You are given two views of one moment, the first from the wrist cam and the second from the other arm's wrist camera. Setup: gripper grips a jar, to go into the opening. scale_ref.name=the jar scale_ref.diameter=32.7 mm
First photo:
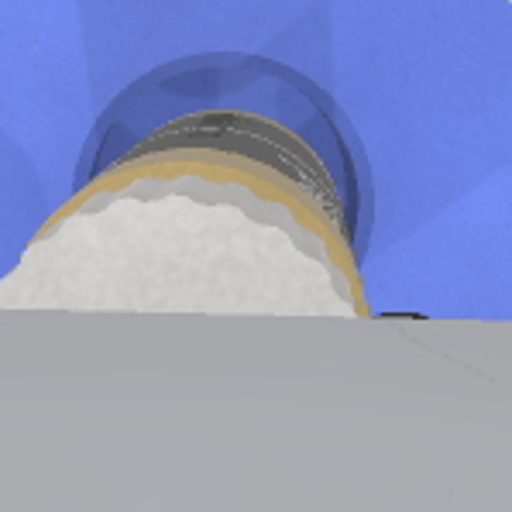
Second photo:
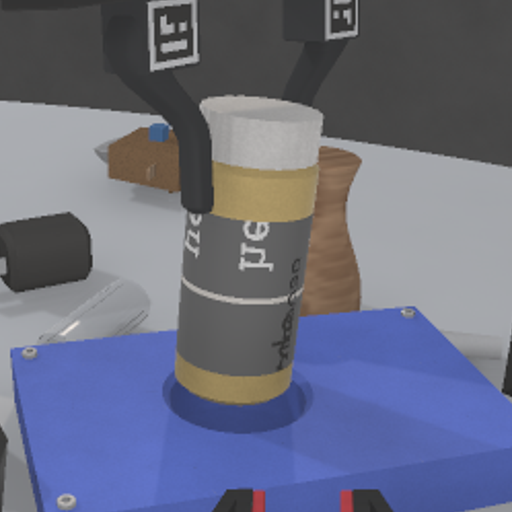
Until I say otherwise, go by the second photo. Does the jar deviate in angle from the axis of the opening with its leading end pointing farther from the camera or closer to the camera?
closer
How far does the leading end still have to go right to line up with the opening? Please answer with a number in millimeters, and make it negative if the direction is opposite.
+2
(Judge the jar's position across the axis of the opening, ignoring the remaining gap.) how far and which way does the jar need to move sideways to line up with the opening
2 mm right
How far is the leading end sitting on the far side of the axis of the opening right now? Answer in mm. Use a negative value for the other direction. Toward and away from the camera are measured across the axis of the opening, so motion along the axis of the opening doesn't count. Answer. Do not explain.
+1
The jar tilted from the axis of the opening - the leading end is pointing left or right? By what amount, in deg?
left, 3 degrees
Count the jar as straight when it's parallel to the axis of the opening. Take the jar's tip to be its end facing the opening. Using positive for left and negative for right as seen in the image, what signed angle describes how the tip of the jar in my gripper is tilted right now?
3°
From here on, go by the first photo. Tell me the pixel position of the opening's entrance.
(223, 209)
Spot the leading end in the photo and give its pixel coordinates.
(223, 228)
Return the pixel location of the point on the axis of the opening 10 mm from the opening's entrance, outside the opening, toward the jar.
(224, 221)
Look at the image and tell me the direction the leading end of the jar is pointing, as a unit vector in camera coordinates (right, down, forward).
[0.06, -0.31, 0.95]
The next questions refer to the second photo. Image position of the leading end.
(232, 380)
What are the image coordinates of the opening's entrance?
(238, 391)
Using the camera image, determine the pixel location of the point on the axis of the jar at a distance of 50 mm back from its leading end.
(250, 210)
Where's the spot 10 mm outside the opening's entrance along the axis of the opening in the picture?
(239, 360)
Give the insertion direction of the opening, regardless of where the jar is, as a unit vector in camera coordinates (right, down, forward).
[-0.09, 0.84, 0.54]
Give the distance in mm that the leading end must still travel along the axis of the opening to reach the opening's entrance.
3 mm
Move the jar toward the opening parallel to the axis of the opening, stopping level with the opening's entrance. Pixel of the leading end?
(231, 388)
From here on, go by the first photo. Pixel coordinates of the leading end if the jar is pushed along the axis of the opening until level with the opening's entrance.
(223, 225)
